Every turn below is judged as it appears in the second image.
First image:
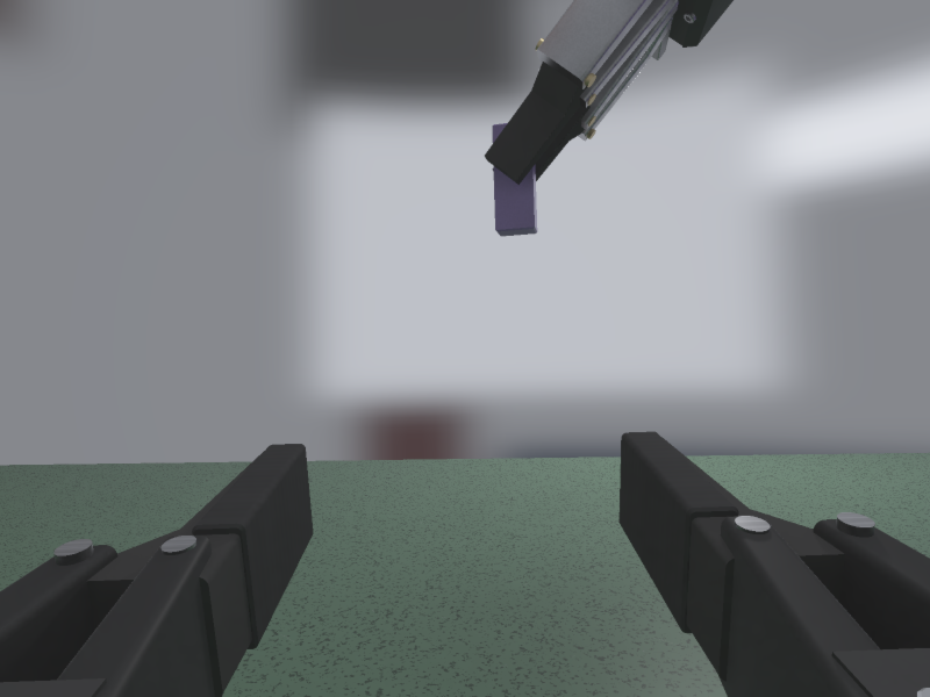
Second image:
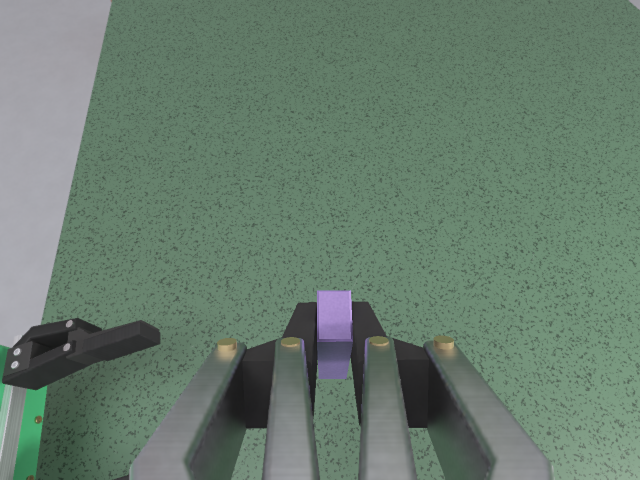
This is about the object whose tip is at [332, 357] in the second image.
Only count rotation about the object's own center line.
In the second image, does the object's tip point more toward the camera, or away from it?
Away
